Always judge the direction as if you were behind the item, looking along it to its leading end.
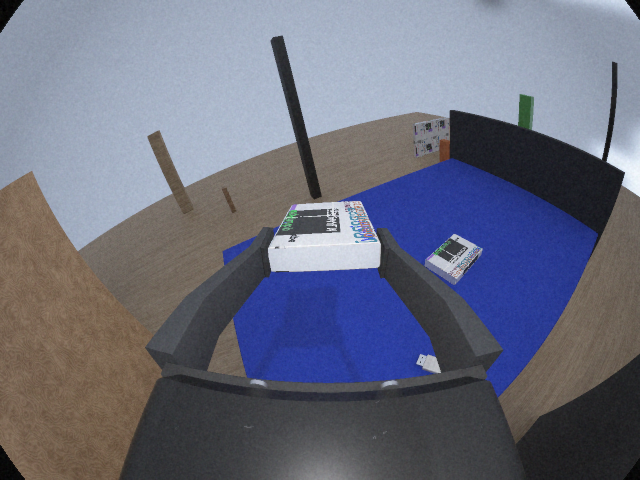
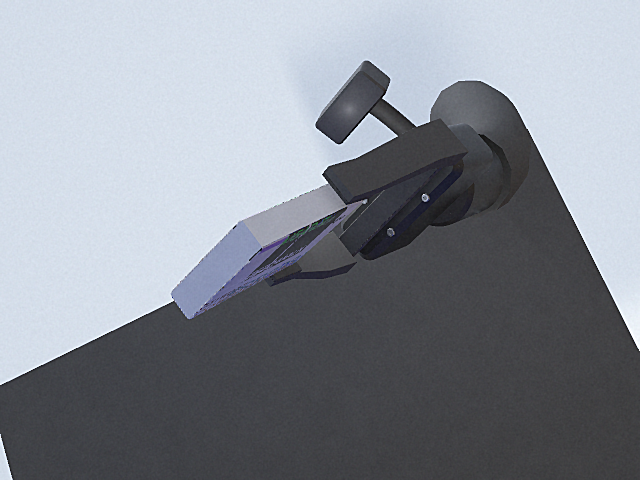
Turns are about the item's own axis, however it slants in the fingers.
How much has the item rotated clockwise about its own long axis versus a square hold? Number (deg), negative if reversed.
-4
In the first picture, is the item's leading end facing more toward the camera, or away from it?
Away
